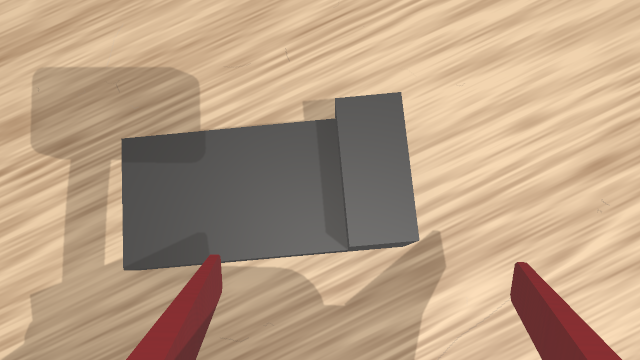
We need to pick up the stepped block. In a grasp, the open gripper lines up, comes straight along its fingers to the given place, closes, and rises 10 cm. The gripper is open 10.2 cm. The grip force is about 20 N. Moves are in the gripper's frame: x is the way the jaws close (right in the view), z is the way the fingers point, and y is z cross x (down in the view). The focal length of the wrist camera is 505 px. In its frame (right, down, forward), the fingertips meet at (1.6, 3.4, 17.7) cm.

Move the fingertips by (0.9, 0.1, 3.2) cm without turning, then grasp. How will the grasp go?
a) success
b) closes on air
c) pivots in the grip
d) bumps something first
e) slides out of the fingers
a
